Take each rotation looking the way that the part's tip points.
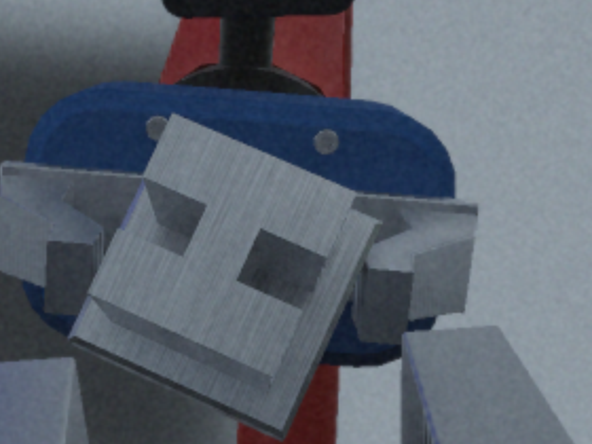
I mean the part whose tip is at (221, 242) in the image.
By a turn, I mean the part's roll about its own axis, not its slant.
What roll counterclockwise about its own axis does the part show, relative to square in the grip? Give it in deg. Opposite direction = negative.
+19
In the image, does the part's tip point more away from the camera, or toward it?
Toward
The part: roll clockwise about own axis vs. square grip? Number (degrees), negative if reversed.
-19
